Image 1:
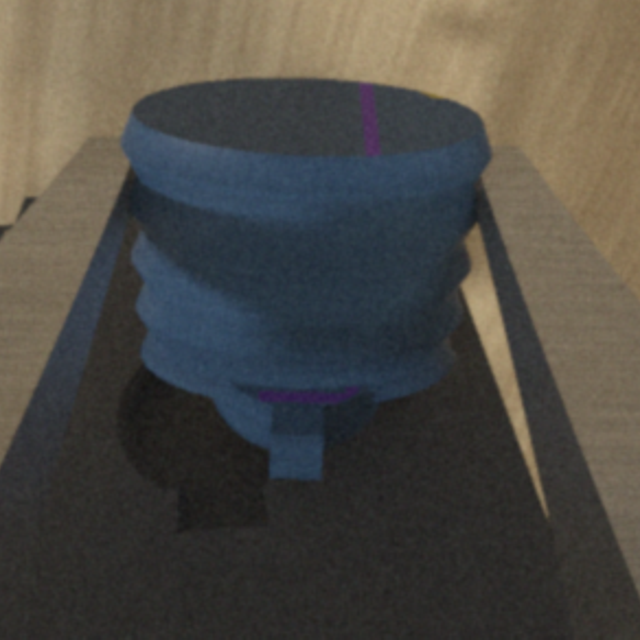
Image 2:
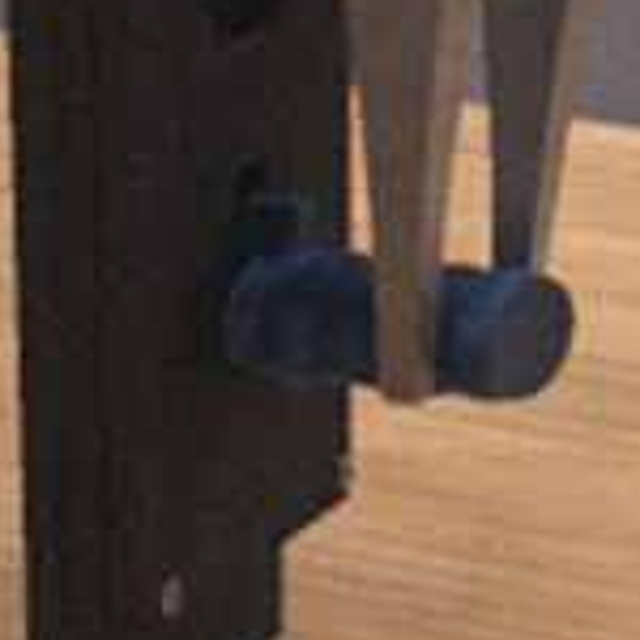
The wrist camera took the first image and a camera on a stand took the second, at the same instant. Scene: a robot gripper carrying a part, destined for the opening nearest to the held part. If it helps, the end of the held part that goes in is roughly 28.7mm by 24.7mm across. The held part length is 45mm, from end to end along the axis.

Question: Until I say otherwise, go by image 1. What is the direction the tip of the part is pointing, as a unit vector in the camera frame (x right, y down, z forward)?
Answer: [-0.06, 0.86, 0.51]
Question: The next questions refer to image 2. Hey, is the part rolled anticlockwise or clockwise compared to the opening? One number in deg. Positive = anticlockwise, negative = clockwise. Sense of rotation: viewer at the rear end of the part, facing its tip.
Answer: -6
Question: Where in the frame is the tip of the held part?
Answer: [240, 305]
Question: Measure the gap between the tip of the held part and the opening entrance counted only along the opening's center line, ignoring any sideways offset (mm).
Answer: 3
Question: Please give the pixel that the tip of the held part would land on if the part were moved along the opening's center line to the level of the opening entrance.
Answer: [224, 304]
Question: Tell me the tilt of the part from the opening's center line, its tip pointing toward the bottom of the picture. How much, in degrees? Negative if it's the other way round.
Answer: 0
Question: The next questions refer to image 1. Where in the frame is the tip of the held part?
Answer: [297, 382]
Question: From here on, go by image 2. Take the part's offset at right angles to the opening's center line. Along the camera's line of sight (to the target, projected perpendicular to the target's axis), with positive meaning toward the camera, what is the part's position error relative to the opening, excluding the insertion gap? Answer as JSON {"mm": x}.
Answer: {"mm": 10}
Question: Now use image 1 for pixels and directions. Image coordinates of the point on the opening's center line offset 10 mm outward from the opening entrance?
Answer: [222, 355]
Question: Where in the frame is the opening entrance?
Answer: [224, 404]
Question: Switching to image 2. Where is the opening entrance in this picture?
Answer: [251, 284]
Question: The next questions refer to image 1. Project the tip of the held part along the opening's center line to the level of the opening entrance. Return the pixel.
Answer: [297, 394]
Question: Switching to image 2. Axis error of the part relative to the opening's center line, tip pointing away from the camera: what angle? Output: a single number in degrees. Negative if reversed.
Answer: 1
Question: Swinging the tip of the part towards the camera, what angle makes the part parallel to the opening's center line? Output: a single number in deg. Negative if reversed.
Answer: 1
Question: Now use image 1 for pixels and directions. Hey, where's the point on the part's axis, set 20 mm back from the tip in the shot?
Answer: [302, 279]
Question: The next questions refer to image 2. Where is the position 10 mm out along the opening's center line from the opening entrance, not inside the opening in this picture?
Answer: [314, 291]
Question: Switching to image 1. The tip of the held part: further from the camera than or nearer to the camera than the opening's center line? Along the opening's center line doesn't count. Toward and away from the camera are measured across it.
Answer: further
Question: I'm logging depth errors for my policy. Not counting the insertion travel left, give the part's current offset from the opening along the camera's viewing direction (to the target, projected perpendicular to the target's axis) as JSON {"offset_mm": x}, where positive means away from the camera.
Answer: {"offset_mm": 1}
